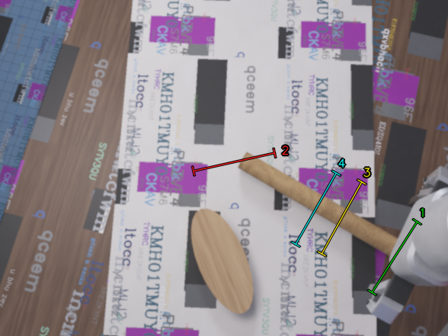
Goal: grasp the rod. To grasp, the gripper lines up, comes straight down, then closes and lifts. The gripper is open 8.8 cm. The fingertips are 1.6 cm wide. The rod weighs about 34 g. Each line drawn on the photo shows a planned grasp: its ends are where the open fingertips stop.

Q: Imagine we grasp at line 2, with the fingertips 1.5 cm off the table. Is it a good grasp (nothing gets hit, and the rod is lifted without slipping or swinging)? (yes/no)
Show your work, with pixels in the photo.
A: Open fingertips: (193, 171) and (274, 153)
Way in: clear.
The fingers overlap it by 0.5 cm from their tips.
They meet a corner or a slope.
That's too steep for friction to hold.
Answer: no
